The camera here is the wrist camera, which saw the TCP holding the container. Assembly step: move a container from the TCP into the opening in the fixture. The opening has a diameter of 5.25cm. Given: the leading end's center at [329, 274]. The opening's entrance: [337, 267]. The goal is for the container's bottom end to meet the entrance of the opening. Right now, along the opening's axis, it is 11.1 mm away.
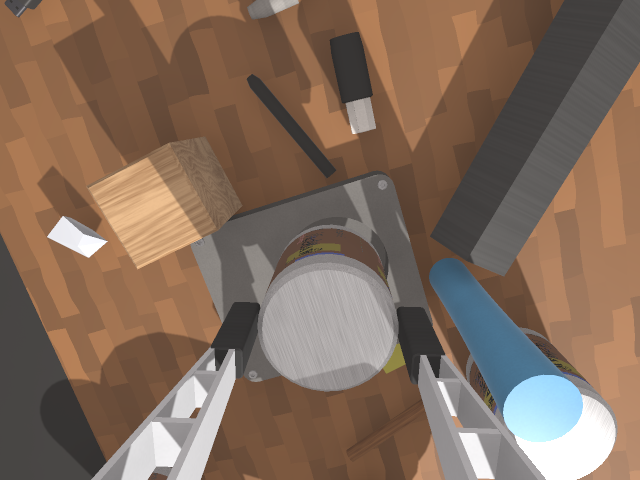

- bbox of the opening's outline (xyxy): [285, 217, 388, 314]
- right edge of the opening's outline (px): [388, 267]
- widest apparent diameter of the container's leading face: 97 px
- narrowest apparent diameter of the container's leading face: 91 px
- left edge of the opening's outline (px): [285, 267]
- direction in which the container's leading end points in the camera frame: [0.04, -0.27, 0.96]
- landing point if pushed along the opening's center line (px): [330, 267]

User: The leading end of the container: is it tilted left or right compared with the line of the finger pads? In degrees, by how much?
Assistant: 0°

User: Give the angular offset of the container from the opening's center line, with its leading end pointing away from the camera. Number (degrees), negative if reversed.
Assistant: 0
